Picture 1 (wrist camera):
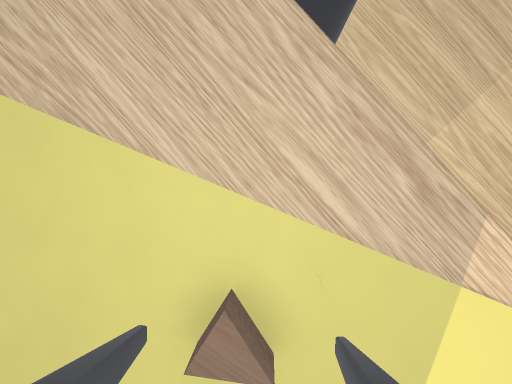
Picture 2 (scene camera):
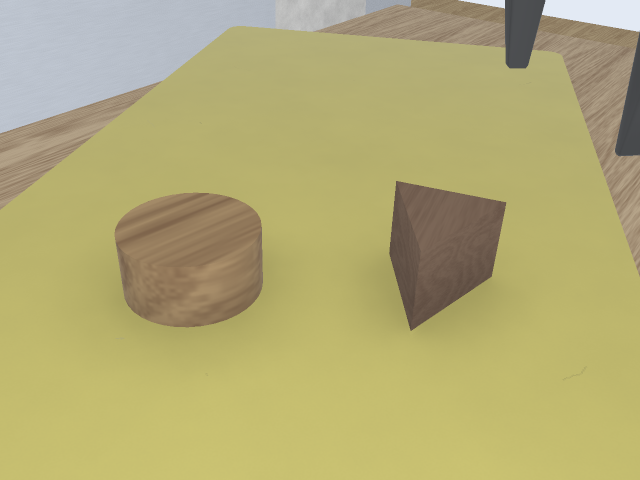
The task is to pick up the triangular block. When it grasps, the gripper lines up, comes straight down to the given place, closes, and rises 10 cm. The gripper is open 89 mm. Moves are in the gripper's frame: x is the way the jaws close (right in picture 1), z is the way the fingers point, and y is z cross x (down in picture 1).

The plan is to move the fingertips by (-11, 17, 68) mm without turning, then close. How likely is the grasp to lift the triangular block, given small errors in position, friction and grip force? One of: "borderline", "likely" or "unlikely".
unlikely

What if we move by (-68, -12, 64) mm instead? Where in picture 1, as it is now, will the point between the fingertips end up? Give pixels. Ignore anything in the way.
(151, 268)

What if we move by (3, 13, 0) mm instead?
(245, 367)
